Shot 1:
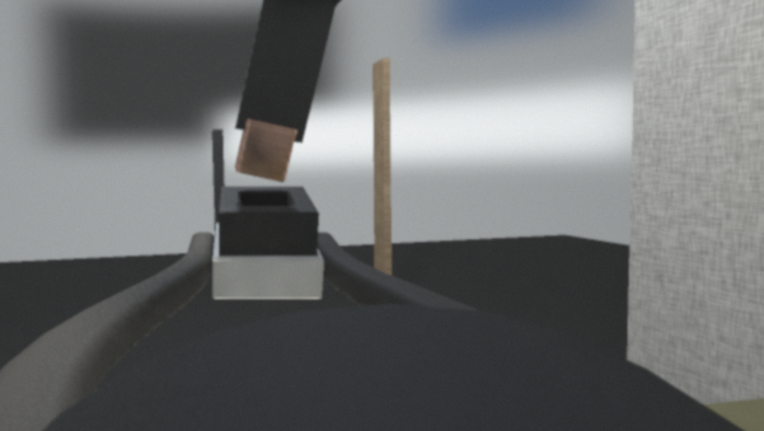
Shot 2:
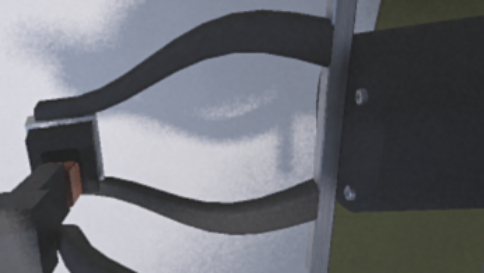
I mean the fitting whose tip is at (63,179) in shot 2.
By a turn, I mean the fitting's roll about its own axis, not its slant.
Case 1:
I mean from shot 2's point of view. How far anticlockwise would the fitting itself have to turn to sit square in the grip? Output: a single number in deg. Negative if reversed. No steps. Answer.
-13
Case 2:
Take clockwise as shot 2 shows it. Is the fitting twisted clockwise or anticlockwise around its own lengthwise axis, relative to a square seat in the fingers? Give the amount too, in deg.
13 degrees anticlockwise
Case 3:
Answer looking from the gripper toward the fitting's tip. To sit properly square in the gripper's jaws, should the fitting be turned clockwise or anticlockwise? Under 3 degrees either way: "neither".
clockwise
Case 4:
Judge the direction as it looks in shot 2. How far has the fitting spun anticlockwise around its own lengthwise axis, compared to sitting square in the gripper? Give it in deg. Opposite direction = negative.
13
